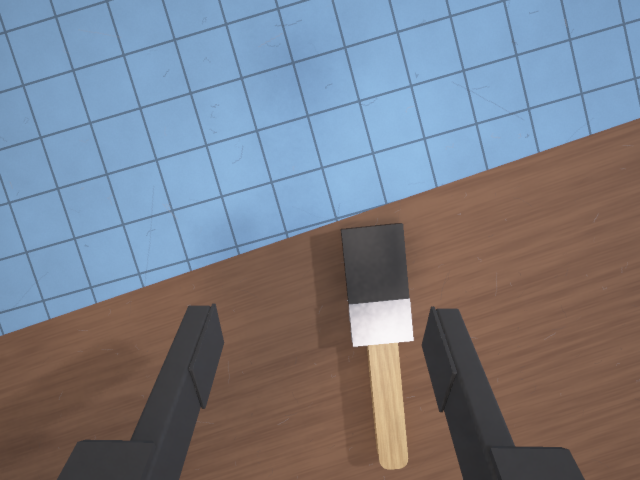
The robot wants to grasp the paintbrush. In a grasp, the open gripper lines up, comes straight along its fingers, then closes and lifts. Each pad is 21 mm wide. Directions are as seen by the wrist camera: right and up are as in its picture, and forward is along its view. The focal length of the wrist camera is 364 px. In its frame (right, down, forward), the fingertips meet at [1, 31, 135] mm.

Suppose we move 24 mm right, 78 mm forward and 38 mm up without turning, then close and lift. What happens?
It's held firmly, and lifts cleanly.
